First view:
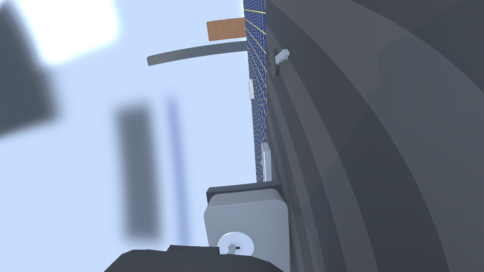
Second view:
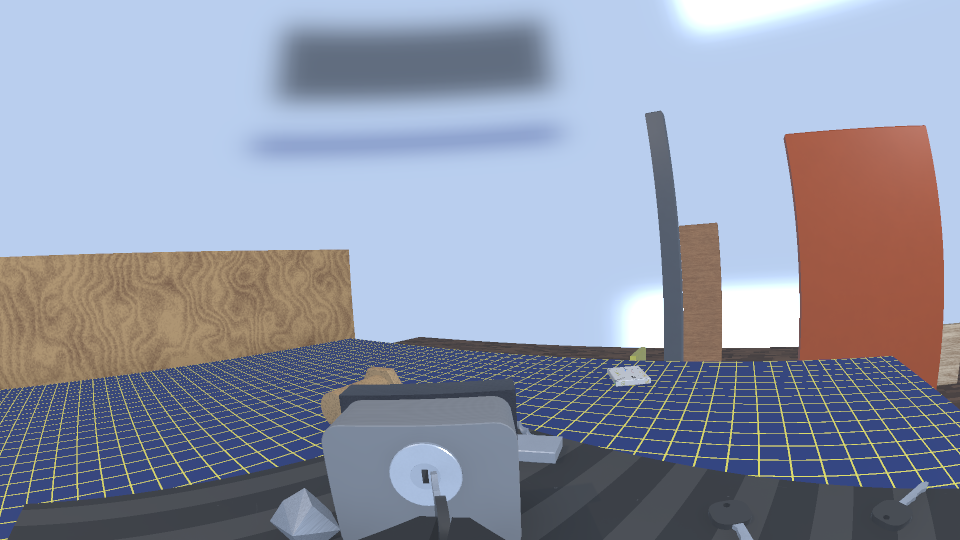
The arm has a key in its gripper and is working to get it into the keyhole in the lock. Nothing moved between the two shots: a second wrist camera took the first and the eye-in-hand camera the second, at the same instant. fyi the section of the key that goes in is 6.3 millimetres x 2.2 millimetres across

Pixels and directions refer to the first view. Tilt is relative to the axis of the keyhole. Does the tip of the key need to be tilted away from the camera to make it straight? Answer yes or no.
no

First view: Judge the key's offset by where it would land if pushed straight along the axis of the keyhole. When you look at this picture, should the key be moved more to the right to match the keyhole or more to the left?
right

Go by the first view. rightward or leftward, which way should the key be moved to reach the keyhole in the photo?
rightward

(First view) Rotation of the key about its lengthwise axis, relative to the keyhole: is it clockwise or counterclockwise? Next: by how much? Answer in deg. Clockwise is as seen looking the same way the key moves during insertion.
4 degrees clockwise

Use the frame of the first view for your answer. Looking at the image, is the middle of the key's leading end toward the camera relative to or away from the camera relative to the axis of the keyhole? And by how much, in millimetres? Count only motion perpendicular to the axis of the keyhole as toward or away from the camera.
3.2 mm toward
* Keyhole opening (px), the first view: [235, 248]
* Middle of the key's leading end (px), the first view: [231, 245]
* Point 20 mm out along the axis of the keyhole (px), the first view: [235, 261]
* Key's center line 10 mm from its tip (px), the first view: [230, 250]
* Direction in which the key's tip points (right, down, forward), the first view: [0.03, 0.17, 0.99]
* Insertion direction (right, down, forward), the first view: [0.00, 0.00, 1.00]
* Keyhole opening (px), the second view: [425, 476]
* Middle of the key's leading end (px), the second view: [433, 473]
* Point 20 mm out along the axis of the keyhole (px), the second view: [418, 502]
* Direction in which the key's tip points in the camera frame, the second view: [-0.17, 0.02, 0.99]
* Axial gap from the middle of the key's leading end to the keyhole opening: 1.9 mm
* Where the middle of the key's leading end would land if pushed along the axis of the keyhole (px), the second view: [434, 471]
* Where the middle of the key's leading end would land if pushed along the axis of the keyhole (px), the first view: [232, 244]

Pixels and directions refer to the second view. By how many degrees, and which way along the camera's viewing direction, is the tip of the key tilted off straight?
4° away from the camera

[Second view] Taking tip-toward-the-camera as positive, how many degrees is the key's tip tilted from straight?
-4 degrees

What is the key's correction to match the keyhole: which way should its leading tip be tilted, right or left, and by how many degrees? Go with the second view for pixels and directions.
Right, 9 degrees
